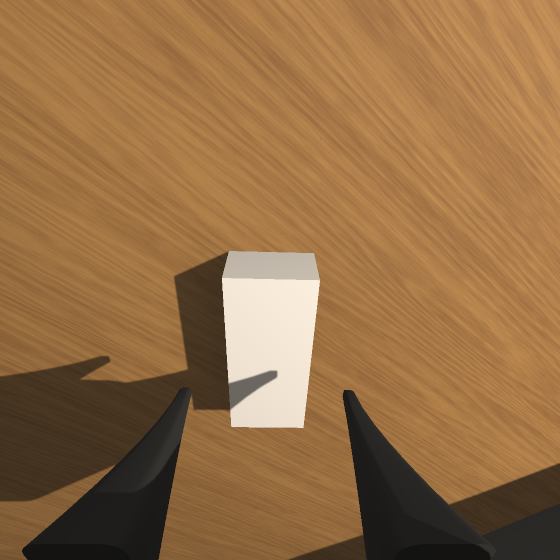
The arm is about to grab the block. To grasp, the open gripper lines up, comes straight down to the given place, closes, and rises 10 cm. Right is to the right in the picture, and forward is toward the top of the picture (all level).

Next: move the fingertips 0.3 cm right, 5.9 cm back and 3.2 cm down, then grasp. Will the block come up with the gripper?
No.

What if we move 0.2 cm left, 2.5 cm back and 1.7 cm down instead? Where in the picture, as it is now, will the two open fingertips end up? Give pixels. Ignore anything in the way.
[202, 398] and [325, 400]

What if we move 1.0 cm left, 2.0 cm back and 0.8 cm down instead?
[175, 410] and [308, 412]
